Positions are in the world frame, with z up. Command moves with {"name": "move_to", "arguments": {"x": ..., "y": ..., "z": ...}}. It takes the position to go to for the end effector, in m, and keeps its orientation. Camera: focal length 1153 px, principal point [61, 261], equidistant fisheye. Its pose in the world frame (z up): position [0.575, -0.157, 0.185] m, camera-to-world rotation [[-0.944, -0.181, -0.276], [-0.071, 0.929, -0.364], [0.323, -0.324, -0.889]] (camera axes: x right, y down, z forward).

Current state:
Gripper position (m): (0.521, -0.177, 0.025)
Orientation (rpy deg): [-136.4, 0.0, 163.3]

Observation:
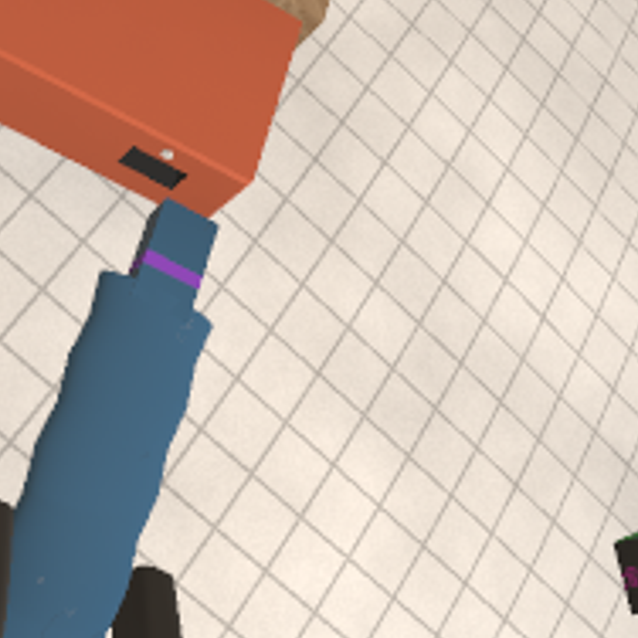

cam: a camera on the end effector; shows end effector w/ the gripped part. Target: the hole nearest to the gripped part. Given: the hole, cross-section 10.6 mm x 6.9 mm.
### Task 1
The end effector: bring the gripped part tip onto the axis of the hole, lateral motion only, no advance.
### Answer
{"name": "move_to", "arguments": {"x": 0.529, "y": -0.179, "z": 0.025}}
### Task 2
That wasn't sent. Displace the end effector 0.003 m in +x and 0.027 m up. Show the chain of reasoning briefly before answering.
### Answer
Now at (0.521, -0.177, 0.025)
Move by (0.003, 0.000, 0.027)
x: 0.521 + 0.003 = 0.524
y: -0.177 + 0.000 = -0.177
z: 0.025 + 0.027 = 0.052
=> {"name": "move_to", "arguments": {"x": 0.524, "y": -0.177, "z": 0.052}}
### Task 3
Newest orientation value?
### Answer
[-136.4, 0.0, 163.3]
